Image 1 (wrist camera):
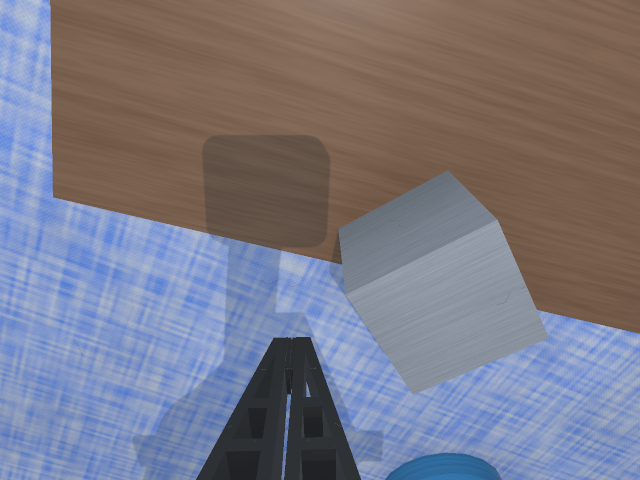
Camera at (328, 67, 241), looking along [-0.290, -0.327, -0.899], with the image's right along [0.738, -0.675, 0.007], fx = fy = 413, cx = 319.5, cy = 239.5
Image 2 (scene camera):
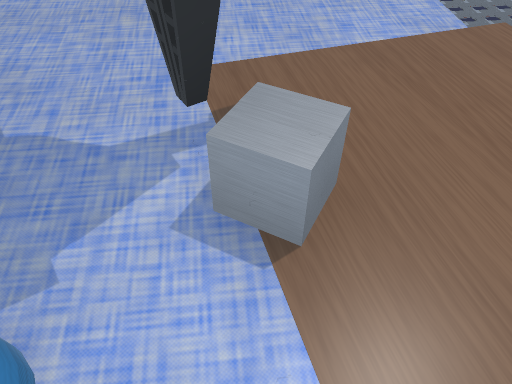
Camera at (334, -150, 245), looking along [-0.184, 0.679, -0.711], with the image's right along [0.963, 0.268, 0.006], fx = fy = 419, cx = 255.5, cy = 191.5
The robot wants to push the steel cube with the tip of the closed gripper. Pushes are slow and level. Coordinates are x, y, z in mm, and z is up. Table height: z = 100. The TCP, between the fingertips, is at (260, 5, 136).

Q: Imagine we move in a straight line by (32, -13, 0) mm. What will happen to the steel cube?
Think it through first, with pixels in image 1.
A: The push goes from (292, 349) to (395, 317).
In image 1, it goes mostly right.
The center of mass is at (431, 277). Projected to the push's height, it's at (442, 300).
The push's line passes through the center of mass.
Pushing right, through the center of mass, slides it with almost no turn.
Answer: It slides along with almost no turn.

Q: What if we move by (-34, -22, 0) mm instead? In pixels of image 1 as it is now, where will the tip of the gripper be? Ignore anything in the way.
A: (269, 434)
